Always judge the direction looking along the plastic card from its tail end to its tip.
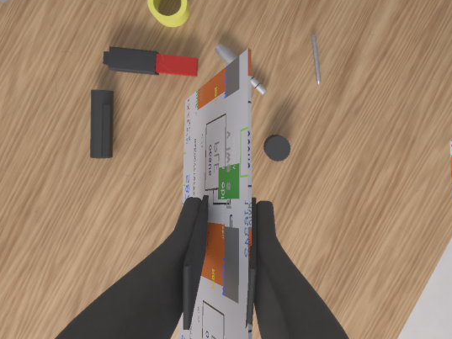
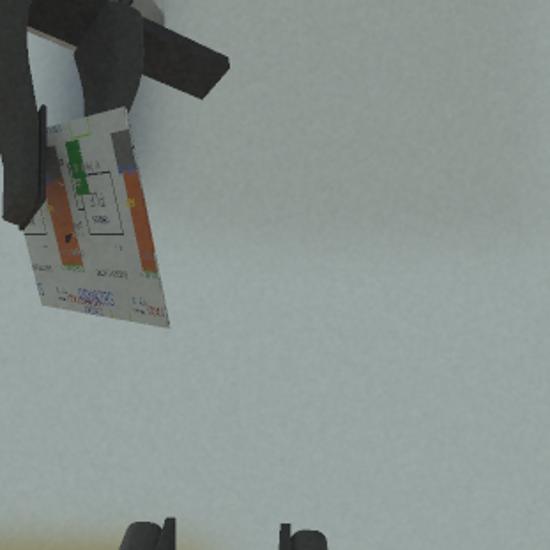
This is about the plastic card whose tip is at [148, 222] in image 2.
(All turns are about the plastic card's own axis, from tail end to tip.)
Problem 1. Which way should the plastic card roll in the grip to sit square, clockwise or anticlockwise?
Anticlockwise
